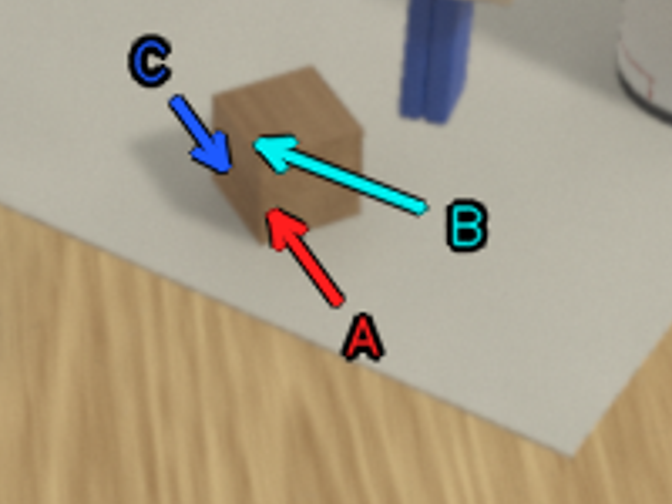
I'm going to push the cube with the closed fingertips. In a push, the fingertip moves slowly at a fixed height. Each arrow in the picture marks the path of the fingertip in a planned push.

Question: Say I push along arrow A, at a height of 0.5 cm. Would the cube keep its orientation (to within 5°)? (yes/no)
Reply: no
